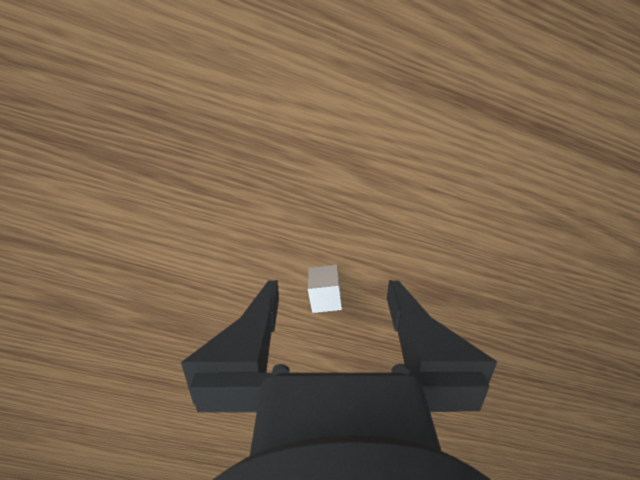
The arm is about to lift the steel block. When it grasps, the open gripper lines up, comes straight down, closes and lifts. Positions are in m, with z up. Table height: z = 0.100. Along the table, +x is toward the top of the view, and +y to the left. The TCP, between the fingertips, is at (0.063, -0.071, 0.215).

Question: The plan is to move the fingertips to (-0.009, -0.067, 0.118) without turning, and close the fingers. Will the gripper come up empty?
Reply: No.
